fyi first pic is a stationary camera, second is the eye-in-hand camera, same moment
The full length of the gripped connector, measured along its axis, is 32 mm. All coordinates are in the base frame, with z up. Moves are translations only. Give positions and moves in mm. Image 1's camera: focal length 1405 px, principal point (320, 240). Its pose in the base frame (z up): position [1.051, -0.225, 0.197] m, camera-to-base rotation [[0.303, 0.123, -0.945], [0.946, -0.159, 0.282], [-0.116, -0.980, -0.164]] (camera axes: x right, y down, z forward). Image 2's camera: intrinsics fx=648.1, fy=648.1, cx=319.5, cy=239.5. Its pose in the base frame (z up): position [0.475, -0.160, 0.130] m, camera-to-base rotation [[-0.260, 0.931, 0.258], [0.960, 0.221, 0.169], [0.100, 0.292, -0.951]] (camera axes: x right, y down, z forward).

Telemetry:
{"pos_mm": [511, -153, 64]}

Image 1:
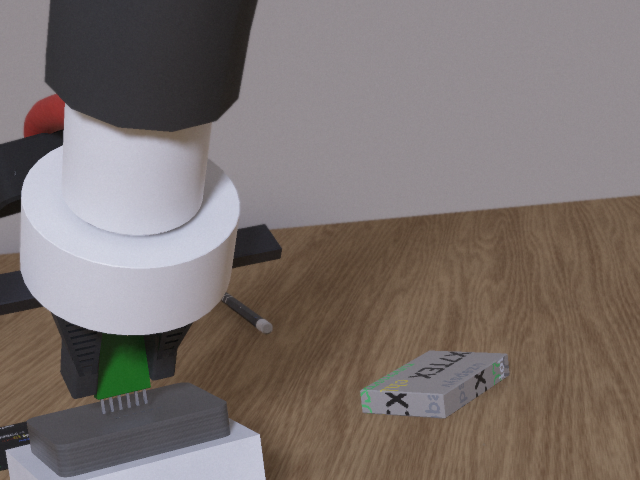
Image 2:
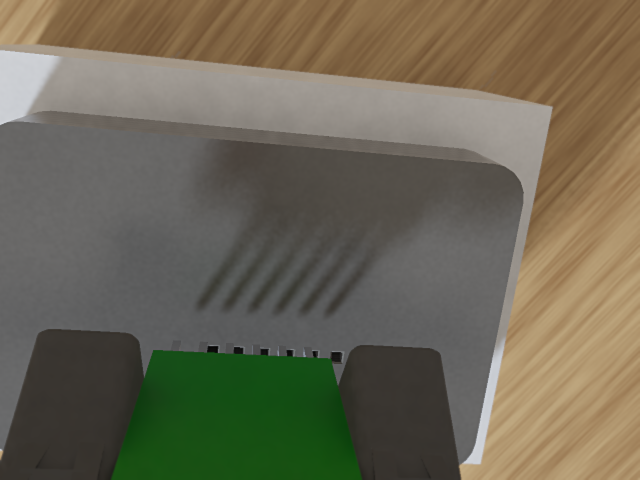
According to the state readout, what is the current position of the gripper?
[511, -153, 64]
